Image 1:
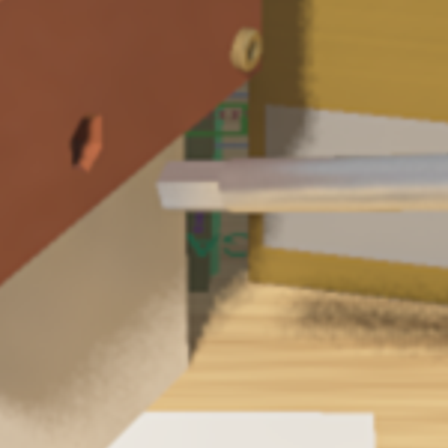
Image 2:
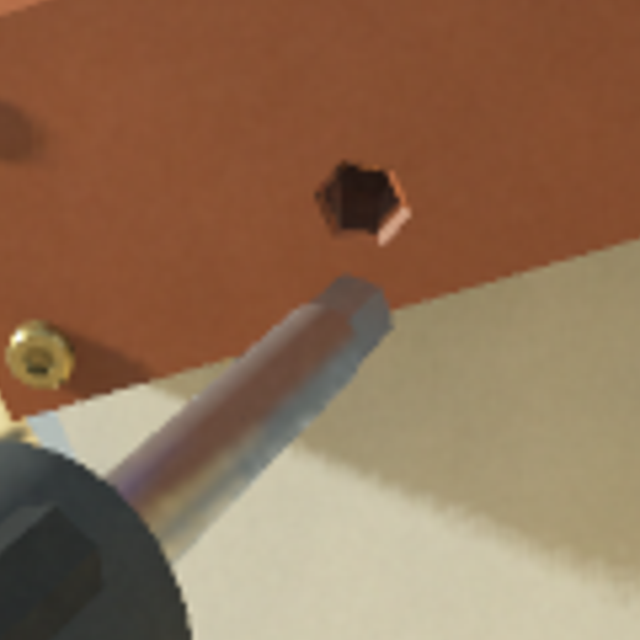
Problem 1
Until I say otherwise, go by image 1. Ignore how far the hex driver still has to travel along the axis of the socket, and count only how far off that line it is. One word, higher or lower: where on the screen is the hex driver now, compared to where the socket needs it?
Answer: lower

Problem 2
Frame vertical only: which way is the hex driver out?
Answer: Toward the bottom

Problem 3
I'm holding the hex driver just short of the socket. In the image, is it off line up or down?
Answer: down

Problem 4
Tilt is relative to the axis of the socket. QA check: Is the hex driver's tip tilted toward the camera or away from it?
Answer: The tip is tilted 16° away from the camera.

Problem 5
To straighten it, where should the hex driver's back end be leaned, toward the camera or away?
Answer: It should be leaned away from the camera.

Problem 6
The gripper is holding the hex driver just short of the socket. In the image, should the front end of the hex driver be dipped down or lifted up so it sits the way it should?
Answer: up
